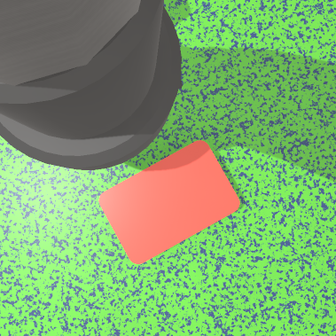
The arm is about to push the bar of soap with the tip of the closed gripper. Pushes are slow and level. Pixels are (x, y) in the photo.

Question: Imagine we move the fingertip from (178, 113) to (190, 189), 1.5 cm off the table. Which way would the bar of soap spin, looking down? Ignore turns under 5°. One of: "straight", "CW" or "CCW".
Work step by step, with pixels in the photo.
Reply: In the photo, it goes mostly down.
The center of mass is at (167, 200).
The push's line passes right of the center of mass.
Pushing down, right of the center of mass, turns it clockwise.
Answer: CW
